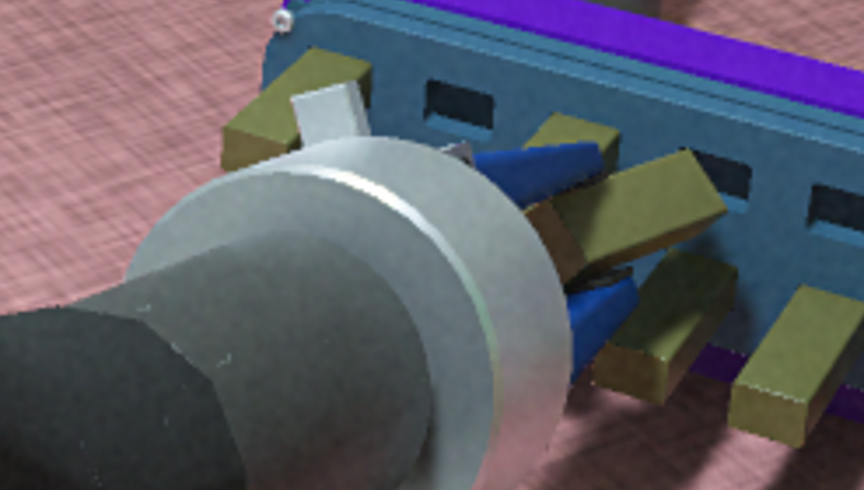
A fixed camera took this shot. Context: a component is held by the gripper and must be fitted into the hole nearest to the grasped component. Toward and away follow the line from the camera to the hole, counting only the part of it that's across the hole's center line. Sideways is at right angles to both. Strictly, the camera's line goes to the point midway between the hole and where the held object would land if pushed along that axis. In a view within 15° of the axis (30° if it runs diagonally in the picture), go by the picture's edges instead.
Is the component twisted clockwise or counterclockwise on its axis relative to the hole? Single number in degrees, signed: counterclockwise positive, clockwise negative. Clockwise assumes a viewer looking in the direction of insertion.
-37
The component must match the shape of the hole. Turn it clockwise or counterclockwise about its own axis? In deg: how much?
counterclockwise, 37°
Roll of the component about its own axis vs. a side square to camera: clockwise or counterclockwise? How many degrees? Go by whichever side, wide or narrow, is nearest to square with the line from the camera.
counterclockwise, 15°
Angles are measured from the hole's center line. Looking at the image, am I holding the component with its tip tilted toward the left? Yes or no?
No
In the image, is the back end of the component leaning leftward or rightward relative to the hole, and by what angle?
Leftward, 18°
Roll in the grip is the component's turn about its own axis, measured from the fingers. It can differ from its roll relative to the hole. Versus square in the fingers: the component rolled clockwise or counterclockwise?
counterclockwise
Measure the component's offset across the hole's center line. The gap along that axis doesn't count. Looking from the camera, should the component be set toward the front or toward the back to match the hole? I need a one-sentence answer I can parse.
It should be set toward the back.
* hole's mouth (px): (712, 180)
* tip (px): (691, 192)
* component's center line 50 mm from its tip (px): (551, 243)
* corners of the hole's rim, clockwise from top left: (678, 145), (753, 165), (746, 214), (672, 194)
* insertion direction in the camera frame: [0.49, -0.42, 0.76]
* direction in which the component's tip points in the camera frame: [0.69, -0.19, 0.70]
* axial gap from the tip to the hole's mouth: 15 mm
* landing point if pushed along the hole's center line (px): (715, 162)
